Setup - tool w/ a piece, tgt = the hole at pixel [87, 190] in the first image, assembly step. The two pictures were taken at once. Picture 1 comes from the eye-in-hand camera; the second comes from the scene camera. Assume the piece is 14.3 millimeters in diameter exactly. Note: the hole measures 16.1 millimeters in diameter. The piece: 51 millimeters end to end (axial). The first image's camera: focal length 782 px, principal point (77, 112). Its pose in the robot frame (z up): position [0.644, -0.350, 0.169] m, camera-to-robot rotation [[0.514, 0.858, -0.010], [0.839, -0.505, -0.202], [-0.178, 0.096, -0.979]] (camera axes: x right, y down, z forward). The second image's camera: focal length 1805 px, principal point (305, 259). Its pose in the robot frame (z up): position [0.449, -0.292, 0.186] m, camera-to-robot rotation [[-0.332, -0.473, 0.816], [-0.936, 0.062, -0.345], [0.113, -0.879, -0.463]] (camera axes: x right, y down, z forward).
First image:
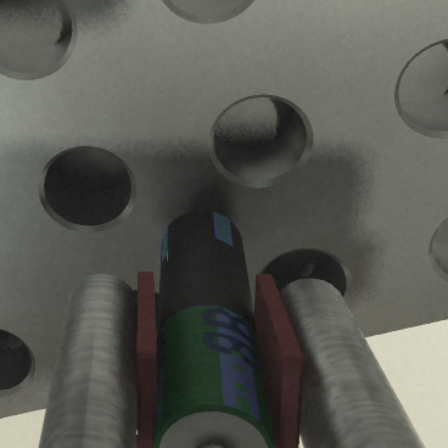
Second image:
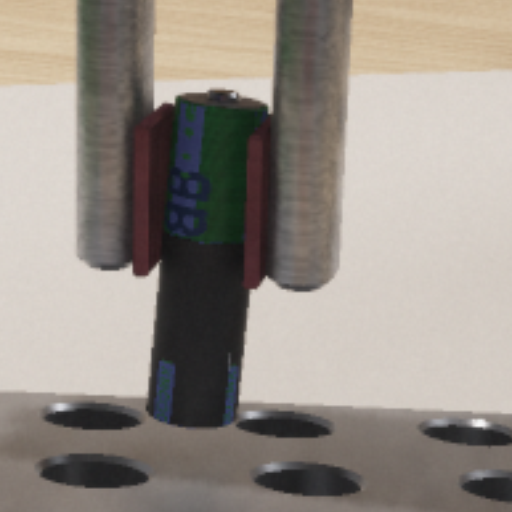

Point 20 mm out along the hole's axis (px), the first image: (79, 251)
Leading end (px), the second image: (191, 415)
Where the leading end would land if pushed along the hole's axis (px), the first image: (199, 228)
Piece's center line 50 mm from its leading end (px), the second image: (222, 99)
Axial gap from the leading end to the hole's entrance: 6 mm
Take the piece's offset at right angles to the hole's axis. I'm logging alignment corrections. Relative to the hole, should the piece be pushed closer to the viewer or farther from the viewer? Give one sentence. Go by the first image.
It should be pushed closer to the viewer.
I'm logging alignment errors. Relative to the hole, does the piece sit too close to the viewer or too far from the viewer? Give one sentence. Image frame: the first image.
It sits too far from the viewer.
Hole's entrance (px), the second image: (308, 478)
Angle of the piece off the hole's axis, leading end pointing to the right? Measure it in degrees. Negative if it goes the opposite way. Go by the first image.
+3
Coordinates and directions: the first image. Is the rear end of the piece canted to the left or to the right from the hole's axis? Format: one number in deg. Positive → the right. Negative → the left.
-3
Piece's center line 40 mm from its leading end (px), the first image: (210, 398)
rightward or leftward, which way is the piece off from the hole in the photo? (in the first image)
rightward
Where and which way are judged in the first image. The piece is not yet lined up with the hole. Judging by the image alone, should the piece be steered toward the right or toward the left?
Toward the left
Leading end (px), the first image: (201, 245)
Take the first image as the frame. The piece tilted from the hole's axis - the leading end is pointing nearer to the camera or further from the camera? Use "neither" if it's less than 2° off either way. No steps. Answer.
Further
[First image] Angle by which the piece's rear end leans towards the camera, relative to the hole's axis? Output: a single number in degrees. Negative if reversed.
+4
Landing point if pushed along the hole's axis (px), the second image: (189, 449)
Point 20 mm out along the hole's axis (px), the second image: (318, 349)
